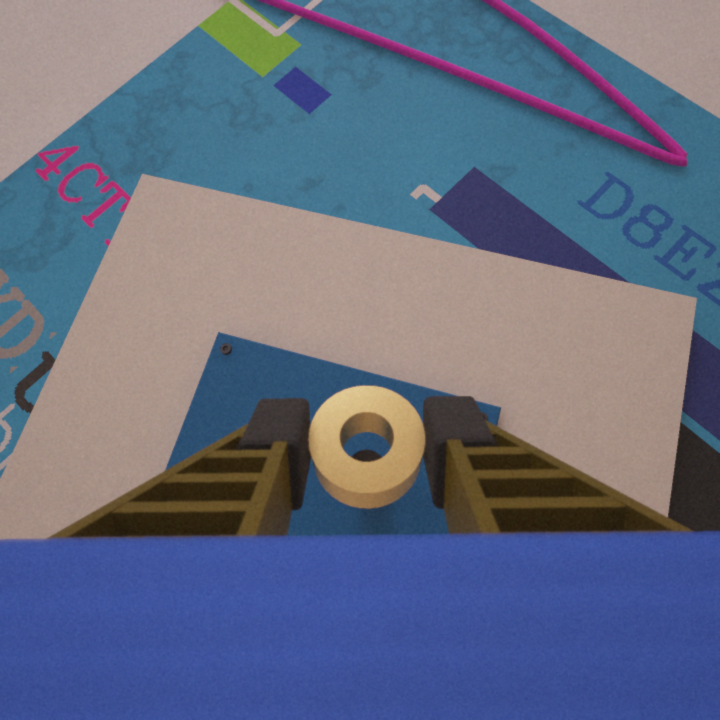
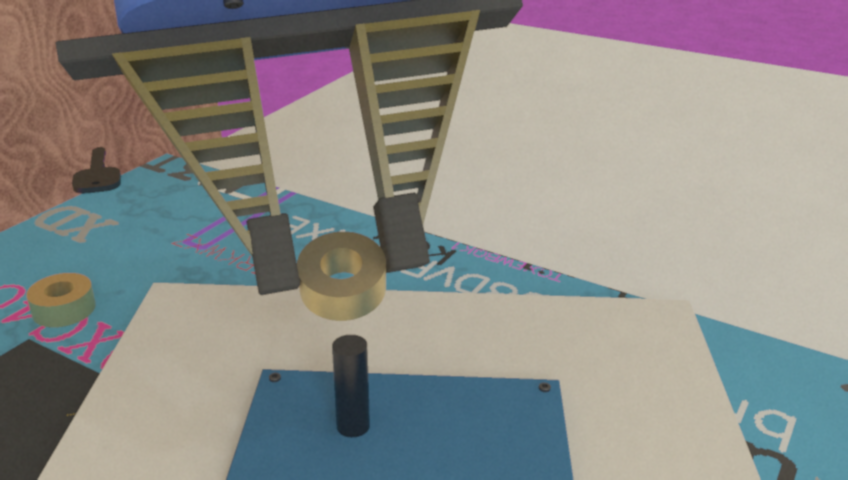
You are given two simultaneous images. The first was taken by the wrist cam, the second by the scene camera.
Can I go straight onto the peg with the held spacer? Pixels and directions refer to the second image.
Not yet. Swing the held spacer's top 16.2° farther from the camera, pivoting on its bottom. Shift the held spacer 0.12 cm right and 0.16 cm farther from the camera. Then push it straight on.
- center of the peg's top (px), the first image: [366, 469]
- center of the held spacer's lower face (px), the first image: [367, 455]
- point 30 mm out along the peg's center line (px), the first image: [358, 457]
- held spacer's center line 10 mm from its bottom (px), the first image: [366, 436]
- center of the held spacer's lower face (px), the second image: [343, 287]
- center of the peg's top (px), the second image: [349, 344]
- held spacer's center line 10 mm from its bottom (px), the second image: [341, 263]
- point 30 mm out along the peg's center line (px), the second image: [345, 257]
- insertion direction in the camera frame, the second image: [-0.01, 0.87, 0.50]
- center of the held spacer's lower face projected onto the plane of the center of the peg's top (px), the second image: [345, 348]
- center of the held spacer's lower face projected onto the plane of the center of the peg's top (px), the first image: [371, 464]
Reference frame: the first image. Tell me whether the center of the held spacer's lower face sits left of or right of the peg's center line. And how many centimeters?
0.14 cm right
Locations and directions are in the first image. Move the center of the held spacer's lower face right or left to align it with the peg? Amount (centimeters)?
0.14 cm left
